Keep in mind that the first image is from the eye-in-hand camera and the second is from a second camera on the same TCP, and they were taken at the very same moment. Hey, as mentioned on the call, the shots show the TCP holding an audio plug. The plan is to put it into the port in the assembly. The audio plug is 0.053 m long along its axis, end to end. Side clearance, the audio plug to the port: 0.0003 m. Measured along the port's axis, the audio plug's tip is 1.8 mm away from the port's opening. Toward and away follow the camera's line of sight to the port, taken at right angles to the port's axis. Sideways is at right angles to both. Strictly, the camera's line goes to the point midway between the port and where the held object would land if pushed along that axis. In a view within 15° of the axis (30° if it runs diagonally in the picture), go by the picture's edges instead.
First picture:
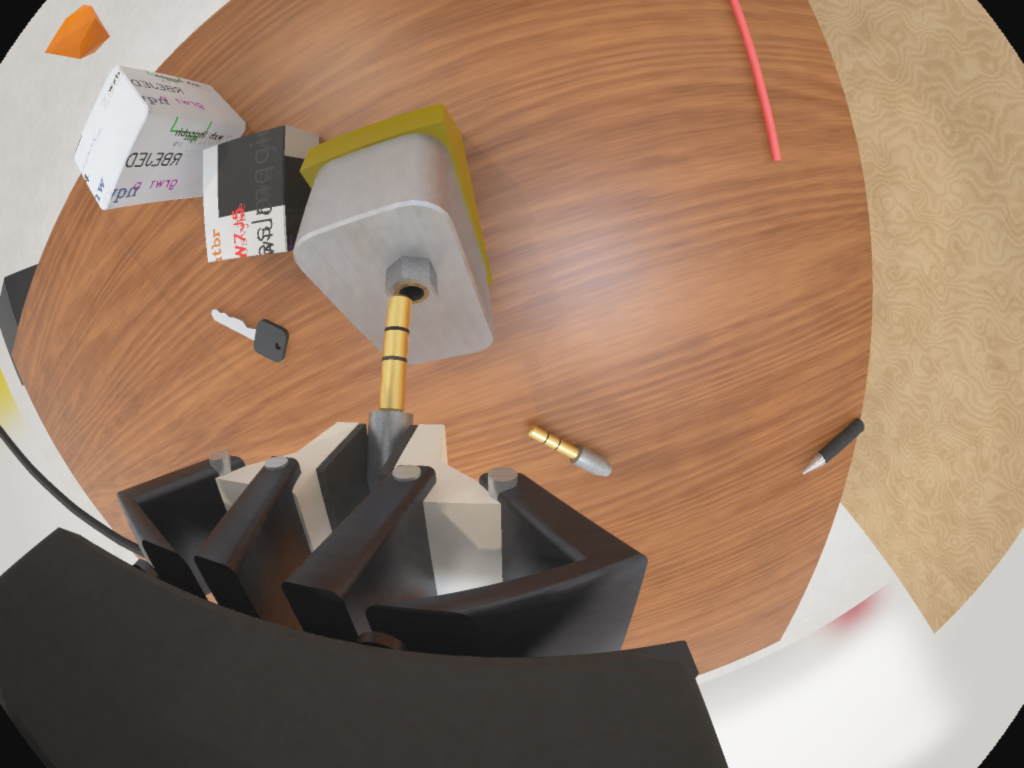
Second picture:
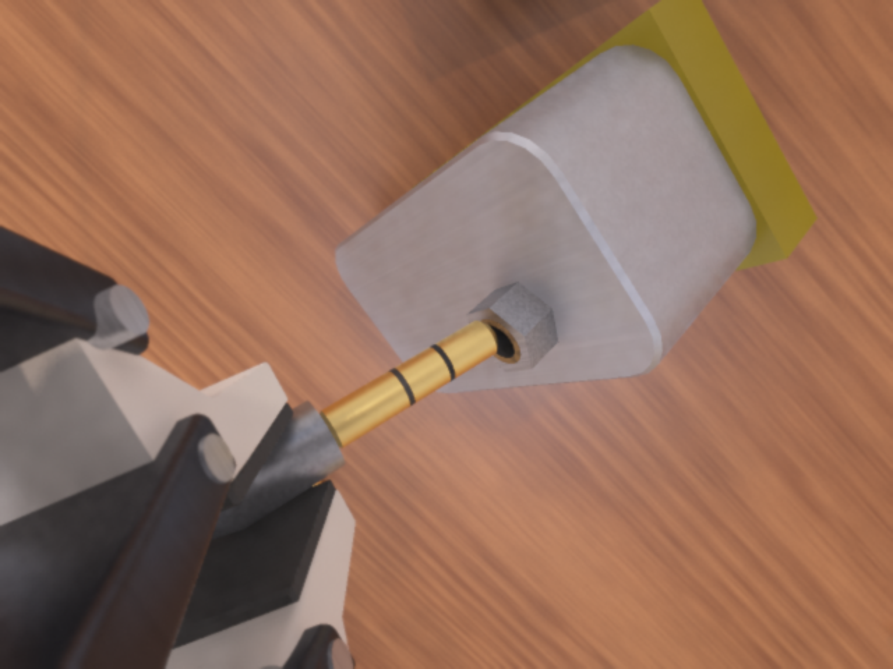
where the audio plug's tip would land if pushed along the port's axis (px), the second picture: (495, 328)
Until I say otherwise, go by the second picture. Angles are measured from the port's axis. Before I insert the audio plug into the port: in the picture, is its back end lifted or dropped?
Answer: Lifted
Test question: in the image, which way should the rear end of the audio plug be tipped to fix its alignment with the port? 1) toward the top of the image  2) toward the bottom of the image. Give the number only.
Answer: 2
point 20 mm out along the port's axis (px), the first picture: (412, 361)
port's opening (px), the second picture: (498, 341)
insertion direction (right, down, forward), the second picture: [0.66, -0.59, 0.46]
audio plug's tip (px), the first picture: (400, 297)
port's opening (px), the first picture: (411, 293)
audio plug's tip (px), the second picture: (488, 334)
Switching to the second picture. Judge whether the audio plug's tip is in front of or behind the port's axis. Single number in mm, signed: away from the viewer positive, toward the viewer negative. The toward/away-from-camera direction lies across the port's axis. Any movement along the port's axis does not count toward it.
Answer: -2.4
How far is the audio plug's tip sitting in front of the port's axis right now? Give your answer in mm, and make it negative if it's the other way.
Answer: +2.4
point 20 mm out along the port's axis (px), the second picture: (416, 420)
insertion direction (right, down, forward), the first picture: [-0.14, -0.92, 0.37]
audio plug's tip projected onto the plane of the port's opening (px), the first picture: (400, 292)
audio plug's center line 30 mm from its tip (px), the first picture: (391, 413)
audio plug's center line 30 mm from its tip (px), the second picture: (325, 432)
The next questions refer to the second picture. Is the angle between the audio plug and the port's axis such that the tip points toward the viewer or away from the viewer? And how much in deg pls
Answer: toward, 6 degrees
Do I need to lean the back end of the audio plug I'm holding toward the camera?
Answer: Yes.
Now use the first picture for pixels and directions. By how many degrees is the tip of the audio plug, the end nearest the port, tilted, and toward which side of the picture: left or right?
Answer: 5° to the right
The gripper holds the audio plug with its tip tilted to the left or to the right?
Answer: The tip is tilted to the right.
